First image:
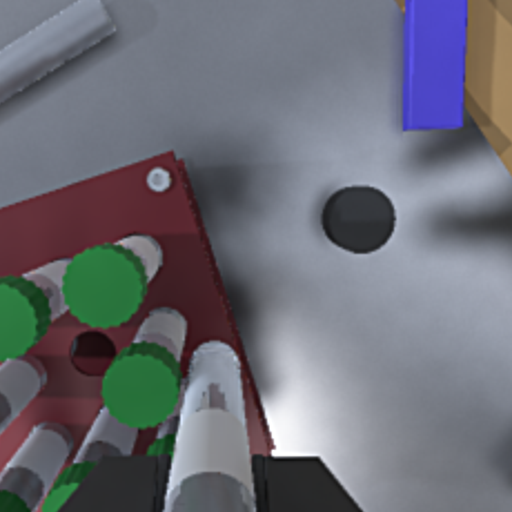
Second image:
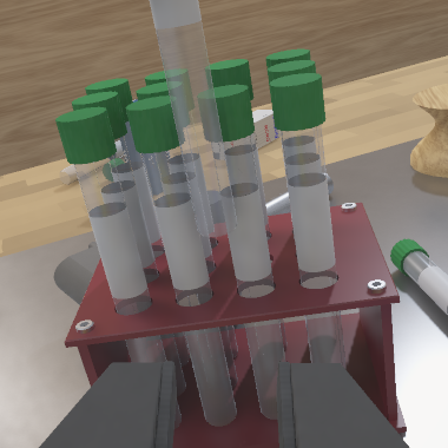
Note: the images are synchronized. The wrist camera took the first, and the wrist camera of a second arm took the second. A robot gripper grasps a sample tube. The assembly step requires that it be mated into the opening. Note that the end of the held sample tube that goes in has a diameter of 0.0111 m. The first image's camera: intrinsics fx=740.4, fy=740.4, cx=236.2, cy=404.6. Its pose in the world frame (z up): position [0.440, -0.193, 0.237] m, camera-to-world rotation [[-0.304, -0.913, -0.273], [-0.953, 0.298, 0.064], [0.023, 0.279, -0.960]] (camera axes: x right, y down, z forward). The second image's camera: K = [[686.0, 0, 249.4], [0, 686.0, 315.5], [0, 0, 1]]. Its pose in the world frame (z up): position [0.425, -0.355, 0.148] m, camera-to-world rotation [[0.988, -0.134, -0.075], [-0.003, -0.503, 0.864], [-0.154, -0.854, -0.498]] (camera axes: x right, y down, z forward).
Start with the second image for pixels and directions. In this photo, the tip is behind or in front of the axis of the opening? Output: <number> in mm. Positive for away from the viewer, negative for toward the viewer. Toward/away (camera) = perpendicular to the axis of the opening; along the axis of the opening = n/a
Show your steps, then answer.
The second image: tip at (218, 229), opening at (255, 260)
The first image: tip at (214, 365), opening at (93, 353)
Let g be the gap along the axis, d the offset away from the second image's camera, and s the offset to the right in the second image
s ≈ -9.4 mm
In the second image it looks 10.1 mm out along the axis: 0.9 g + 0.43 d + 0.01 s = 10.1
In the first image it looks -14.2 mm out along the axis: 0.27 g + 0.85 d - 0.46 s = -14.2
Solving: g = 25.6 mm, d = -29.9 mm
Final answer: -29.9
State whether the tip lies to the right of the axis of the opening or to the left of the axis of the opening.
Left
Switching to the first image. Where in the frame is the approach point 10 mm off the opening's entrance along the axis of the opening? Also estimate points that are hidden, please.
(86, 362)
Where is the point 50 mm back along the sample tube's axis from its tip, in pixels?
(212, 436)
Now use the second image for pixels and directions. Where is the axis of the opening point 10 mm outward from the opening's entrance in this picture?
(250, 233)
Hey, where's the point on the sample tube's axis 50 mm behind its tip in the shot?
(180, 37)
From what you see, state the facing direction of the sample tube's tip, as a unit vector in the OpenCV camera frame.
[0.15, 0.85, 0.50]
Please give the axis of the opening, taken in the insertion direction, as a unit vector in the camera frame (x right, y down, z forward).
[0.15, 0.85, 0.50]
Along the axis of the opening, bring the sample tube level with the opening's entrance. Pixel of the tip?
(233, 309)
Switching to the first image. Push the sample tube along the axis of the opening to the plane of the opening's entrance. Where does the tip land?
(214, 342)
